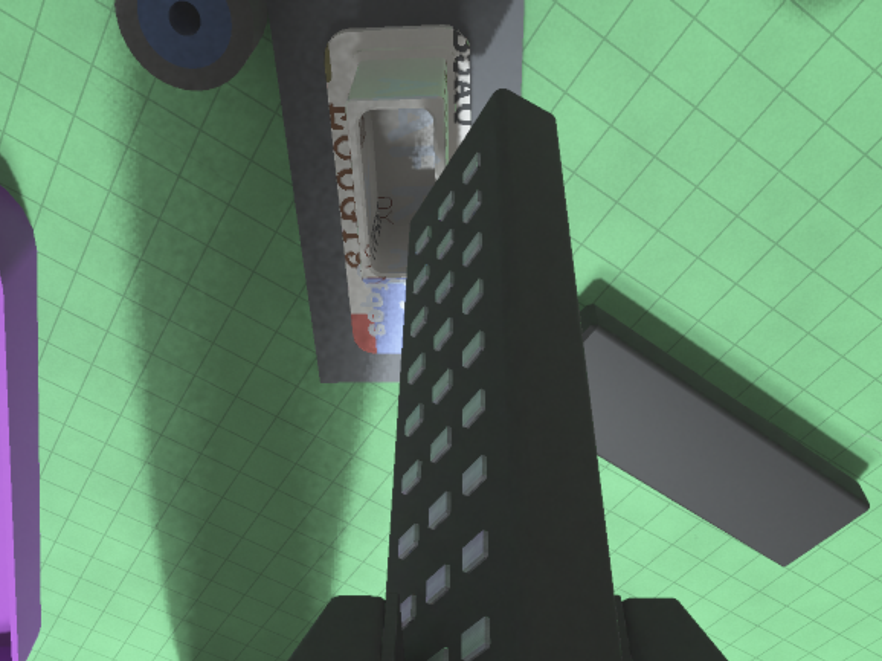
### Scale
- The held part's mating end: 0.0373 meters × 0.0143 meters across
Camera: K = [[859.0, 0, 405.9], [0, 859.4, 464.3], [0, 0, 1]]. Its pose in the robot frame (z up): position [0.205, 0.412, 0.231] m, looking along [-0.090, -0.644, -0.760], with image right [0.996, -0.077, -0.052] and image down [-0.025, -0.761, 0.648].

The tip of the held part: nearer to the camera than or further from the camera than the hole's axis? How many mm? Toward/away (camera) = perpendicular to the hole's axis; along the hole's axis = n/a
nearer, 13.4 mm
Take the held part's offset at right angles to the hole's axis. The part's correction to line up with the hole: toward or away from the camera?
Away
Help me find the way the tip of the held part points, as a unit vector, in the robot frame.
[0.01, 0.19, -0.98]
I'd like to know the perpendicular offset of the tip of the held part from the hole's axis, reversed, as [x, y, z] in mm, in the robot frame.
[-18.4, -11.3, 0.0]
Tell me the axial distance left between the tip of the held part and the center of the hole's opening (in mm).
16.1 mm
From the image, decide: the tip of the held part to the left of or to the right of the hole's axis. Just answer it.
right
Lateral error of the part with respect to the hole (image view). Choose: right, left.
Right
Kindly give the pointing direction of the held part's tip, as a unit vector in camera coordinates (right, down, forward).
[0.04, -0.78, 0.62]
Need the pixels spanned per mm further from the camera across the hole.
4.1
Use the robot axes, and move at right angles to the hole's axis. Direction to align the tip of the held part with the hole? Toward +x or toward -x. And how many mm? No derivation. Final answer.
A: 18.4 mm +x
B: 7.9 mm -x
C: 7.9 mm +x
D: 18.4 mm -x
D
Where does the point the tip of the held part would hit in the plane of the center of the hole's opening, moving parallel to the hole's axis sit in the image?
(477, 144)
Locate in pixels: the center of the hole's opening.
(400, 197)
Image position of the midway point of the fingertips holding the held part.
(501, 632)
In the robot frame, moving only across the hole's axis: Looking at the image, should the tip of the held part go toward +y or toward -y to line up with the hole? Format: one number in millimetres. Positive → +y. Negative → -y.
-11.3
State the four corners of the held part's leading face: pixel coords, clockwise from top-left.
(500, 90), (549, 117), (459, 242), (415, 221)
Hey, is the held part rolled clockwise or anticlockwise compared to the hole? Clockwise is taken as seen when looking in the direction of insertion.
clockwise
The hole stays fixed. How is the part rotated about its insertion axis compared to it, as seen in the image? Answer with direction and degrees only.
clockwise 31 degrees
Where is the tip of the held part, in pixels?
(478, 172)
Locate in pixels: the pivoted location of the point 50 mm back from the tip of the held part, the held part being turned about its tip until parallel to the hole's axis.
(482, 291)
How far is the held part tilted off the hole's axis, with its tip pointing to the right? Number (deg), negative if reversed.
-1
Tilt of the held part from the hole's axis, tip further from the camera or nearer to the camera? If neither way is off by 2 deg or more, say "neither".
nearer
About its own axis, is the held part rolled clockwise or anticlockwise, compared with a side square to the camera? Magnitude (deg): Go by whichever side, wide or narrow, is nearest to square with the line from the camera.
clockwise, 33 deg
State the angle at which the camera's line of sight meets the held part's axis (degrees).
33 deg
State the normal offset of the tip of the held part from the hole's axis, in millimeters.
21.6 mm
